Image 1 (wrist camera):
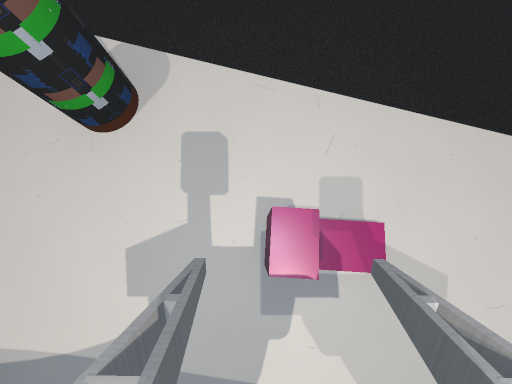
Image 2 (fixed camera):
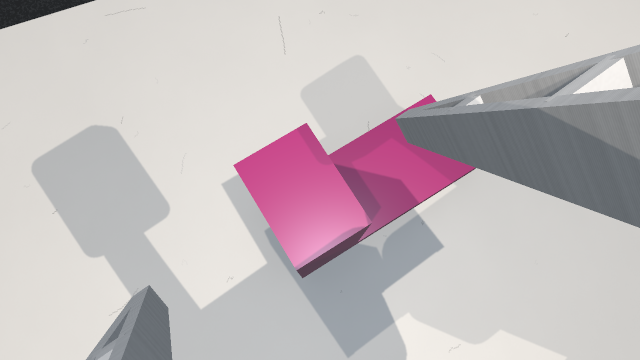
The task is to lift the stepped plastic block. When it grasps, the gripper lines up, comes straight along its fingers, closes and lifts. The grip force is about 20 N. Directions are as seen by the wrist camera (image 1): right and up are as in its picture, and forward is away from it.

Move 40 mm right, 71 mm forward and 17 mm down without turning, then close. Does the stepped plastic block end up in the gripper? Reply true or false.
false

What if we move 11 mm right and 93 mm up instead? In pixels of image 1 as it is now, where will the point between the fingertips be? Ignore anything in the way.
[313, 65]

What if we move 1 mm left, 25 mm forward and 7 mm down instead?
[280, 265]

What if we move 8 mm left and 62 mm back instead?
[294, 361]

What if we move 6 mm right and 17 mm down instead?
[302, 302]
